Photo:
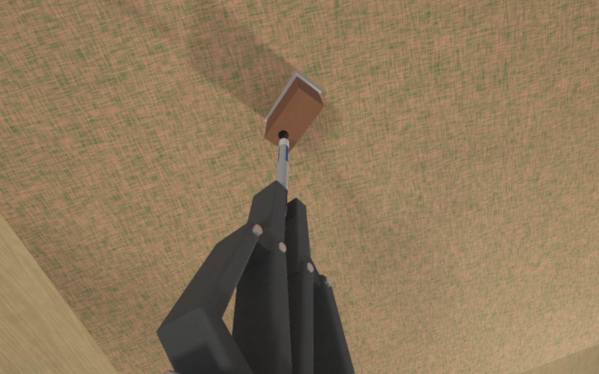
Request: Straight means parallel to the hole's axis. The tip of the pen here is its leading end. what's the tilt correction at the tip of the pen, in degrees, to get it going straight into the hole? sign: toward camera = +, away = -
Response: -7°

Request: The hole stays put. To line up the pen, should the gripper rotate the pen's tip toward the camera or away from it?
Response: Rotate the tip 7° away from the camera.
